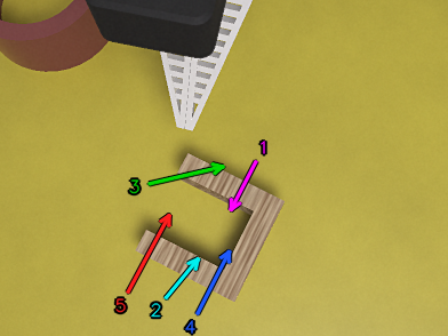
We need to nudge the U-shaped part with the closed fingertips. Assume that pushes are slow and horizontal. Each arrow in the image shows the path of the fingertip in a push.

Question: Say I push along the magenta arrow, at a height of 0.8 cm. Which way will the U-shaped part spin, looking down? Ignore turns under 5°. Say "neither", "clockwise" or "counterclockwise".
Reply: neither
